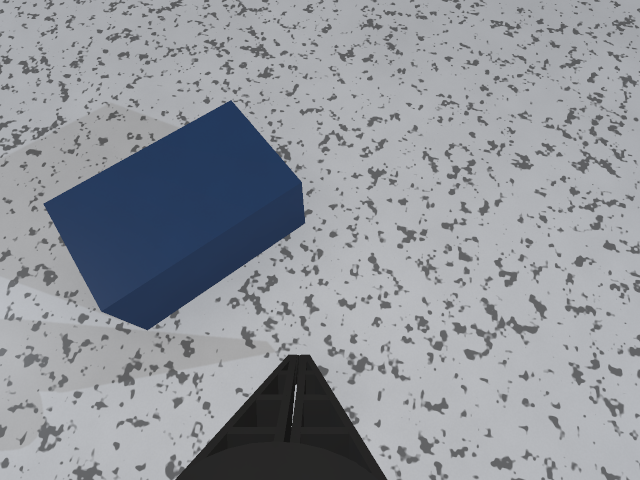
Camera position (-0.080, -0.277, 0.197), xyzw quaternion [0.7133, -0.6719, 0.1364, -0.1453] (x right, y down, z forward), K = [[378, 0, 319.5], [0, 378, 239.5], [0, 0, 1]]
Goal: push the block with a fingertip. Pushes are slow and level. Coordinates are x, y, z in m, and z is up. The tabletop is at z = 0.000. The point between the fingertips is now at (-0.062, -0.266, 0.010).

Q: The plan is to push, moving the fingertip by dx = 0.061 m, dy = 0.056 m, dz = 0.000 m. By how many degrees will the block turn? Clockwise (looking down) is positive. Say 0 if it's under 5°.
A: 0

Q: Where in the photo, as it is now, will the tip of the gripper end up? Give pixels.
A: (205, 234)

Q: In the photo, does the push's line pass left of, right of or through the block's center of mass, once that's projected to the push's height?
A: Through it
